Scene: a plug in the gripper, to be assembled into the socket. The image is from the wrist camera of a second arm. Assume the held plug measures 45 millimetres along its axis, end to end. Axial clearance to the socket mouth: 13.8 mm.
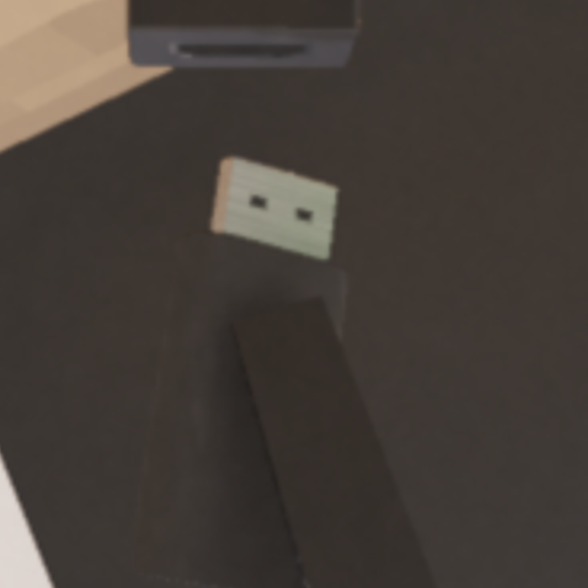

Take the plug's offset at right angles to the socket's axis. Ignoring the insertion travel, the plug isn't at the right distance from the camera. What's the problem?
It's too far from the camera.
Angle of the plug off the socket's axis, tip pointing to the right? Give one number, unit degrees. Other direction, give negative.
9
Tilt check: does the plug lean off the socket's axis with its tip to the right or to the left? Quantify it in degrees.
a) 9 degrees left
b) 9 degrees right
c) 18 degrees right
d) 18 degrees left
b
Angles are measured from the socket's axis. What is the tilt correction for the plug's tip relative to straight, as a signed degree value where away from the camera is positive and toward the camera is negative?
-4°
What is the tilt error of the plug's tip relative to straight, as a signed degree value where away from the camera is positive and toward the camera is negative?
+4°
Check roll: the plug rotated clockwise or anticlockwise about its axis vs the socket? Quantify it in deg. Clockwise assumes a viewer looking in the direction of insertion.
Clockwise, 29 degrees
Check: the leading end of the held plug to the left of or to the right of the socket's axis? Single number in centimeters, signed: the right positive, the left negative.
0.39
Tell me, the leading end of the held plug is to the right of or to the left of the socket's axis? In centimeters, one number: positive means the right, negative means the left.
0.39
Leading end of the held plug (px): [275, 174]
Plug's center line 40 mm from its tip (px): [225, 534]
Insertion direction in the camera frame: [0.01, -0.96, 0.28]
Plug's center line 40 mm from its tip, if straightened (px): [280, 539]
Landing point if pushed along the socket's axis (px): [274, 58]
